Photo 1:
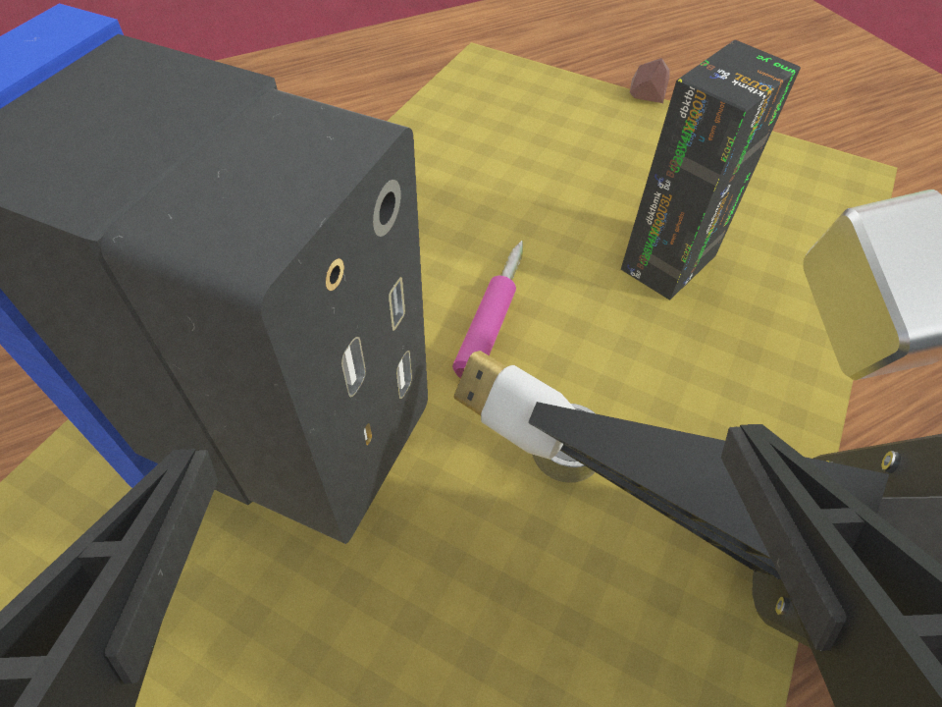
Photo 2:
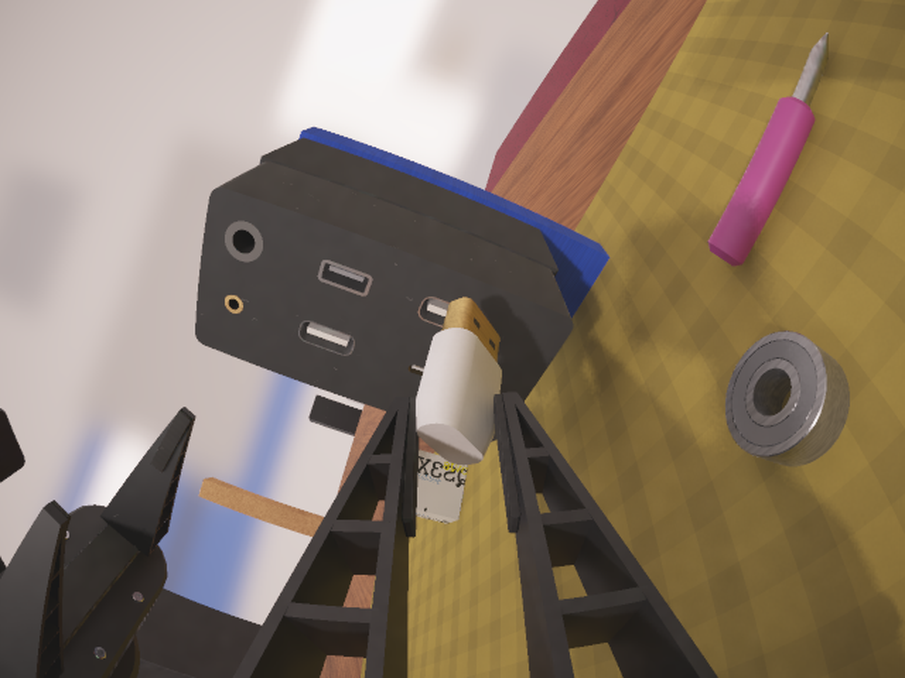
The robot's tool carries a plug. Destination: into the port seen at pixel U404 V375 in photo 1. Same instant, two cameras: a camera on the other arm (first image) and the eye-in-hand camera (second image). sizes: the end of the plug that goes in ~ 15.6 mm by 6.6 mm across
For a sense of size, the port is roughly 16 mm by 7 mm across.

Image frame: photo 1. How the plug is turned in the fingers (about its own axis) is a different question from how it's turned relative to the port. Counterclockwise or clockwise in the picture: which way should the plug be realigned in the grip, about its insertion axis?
clockwise
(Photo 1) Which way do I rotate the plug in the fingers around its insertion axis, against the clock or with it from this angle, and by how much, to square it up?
With the clock, 31°
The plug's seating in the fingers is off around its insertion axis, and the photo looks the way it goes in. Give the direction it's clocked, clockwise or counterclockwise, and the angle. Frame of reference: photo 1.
counterclockwise, 31°
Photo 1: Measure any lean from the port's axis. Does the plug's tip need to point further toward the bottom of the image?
Yes
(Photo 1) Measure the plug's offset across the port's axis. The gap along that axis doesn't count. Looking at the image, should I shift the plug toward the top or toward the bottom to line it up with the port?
Shift it toward the bottom of the image.
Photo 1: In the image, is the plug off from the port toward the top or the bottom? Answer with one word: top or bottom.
top
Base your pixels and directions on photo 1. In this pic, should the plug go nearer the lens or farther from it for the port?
Nearer
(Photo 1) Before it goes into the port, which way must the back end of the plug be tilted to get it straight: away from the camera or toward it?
The back end must be tilted 11° away from the camera.
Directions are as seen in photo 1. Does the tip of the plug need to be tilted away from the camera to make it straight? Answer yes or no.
no
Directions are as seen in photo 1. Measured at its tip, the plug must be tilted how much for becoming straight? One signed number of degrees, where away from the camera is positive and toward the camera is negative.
-11°
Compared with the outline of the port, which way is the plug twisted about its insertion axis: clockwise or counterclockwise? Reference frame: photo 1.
It's twisted clockwise.
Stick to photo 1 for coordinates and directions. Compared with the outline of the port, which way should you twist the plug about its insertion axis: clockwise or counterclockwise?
Twist it counterclockwise.
